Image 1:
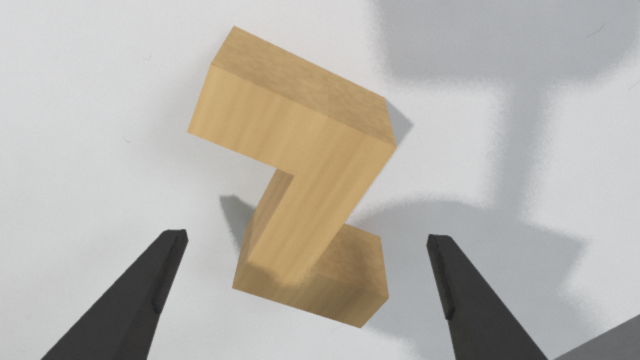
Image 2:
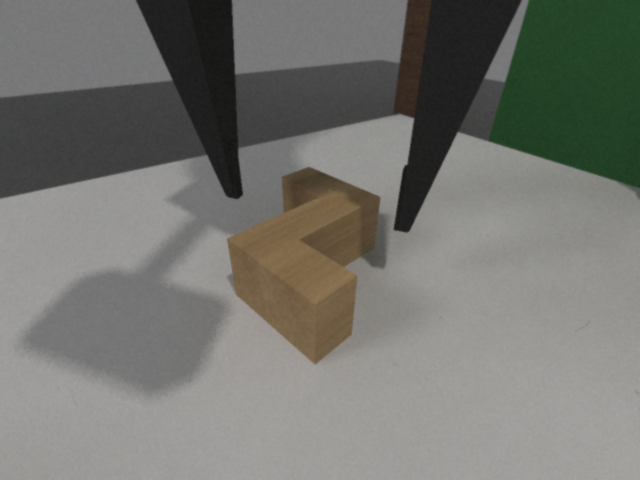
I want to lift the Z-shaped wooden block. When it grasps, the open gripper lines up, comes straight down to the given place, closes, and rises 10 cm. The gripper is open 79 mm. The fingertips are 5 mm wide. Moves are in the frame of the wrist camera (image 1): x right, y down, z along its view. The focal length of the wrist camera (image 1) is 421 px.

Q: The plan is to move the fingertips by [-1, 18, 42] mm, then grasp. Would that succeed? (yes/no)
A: no

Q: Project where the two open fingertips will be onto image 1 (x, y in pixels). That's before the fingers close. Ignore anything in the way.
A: [215, 264] and [399, 267]

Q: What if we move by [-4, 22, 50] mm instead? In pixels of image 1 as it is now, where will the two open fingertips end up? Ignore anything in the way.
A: [212, 267] and [388, 271]

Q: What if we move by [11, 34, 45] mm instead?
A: [244, 297] and [425, 301]

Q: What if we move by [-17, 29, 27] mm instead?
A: [165, 299] and [366, 303]

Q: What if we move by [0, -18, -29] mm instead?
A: [153, 179] and [454, 185]

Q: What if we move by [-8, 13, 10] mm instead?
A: [175, 266] and [398, 271]

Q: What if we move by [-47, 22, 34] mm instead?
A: [98, 276] and [290, 280]
